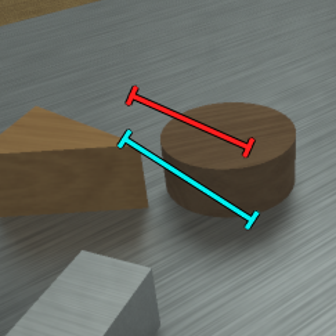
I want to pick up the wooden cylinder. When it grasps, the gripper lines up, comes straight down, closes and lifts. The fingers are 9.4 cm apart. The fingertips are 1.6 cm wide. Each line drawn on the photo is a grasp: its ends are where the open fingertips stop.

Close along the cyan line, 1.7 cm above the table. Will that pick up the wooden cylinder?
No
